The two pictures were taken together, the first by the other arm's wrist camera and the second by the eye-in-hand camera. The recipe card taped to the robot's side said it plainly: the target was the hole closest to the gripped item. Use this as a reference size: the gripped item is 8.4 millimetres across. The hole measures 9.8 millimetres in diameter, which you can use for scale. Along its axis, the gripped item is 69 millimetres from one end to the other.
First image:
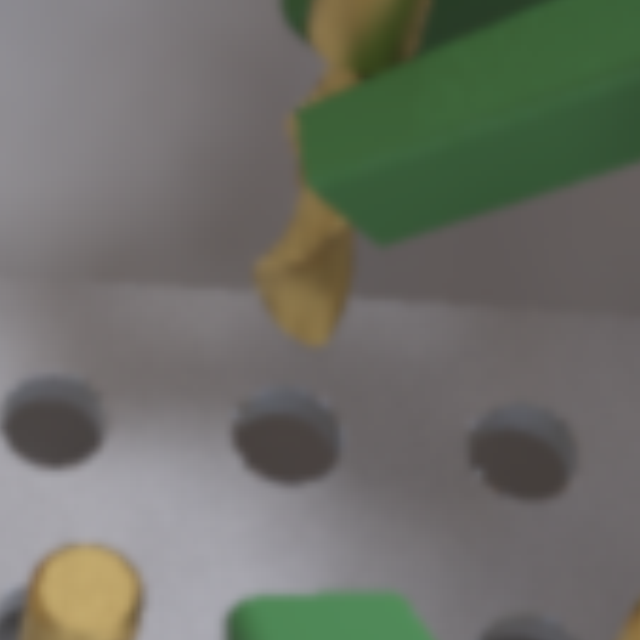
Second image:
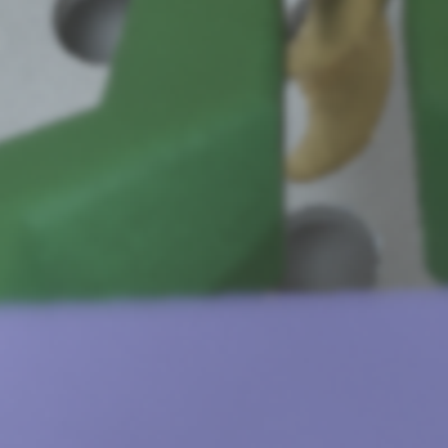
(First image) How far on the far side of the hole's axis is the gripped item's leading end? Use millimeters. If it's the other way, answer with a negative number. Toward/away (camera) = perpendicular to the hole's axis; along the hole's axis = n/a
0.4
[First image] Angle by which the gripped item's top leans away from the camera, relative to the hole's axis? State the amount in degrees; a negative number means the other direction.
2
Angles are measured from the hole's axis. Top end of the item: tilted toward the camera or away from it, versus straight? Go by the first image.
Away
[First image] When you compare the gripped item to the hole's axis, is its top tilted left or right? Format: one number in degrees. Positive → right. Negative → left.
-1
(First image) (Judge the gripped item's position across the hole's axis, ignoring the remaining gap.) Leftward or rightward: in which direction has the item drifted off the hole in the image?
Leftward
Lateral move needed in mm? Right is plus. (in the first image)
2.5 mm
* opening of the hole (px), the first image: (288, 435)
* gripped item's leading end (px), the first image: (293, 311)
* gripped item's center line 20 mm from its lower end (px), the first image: (327, 175)
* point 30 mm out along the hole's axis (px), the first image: (339, 261)
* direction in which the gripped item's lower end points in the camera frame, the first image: [0.01, 0.49, 0.87]
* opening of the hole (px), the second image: (322, 259)
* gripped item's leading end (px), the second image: (329, 149)
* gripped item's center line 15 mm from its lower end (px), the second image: (333, 73)
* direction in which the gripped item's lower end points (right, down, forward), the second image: [-0.01, 0.49, 0.87]
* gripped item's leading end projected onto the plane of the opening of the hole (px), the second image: (335, 232)
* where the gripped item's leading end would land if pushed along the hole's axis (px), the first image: (261, 424)
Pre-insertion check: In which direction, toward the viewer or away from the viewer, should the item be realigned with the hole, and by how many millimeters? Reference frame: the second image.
Toward the viewer, 2.2 mm
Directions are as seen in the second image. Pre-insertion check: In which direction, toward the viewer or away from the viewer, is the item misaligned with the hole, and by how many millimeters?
Away from the viewer, 2.2 mm
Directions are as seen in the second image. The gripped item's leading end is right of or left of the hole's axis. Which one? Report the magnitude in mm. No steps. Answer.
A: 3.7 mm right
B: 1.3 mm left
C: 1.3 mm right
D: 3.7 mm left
C
